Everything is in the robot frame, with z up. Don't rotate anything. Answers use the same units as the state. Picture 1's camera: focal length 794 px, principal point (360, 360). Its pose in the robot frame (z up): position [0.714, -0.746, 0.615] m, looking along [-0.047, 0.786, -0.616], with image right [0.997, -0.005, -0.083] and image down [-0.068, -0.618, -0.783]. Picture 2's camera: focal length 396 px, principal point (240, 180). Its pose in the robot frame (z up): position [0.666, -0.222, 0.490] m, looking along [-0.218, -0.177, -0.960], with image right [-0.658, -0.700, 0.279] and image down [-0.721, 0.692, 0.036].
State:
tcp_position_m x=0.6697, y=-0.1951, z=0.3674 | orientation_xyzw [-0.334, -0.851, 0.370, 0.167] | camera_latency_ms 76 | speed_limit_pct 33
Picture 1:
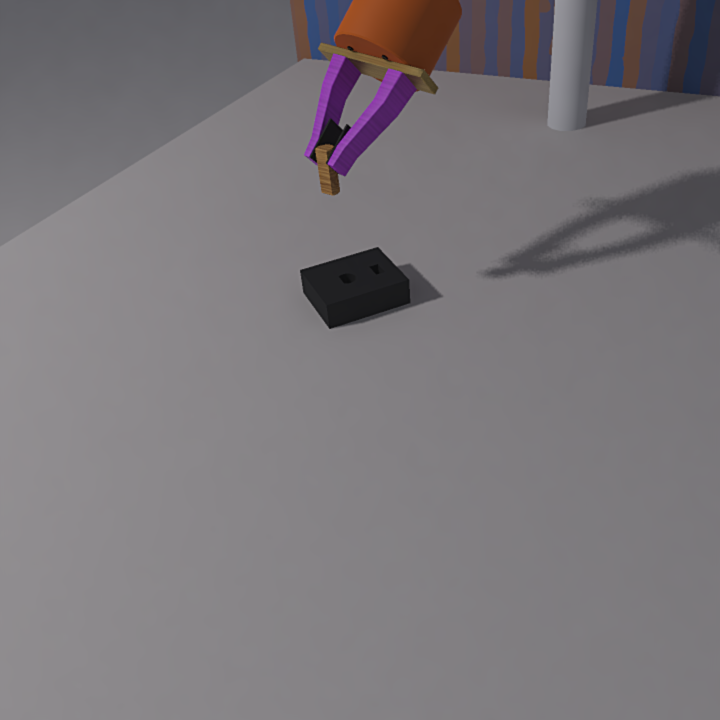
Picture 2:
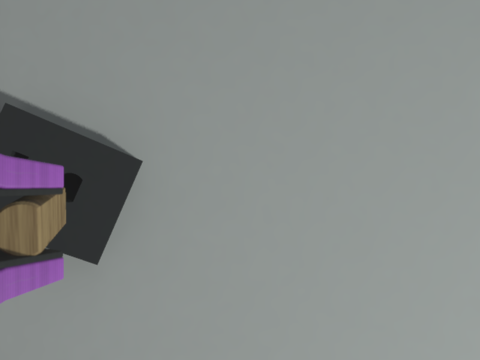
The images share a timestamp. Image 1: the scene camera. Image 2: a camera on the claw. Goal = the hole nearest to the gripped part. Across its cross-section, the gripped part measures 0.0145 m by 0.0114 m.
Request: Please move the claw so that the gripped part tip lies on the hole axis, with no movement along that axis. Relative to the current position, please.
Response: x=0.0046, y=0.0022, z=0.0000
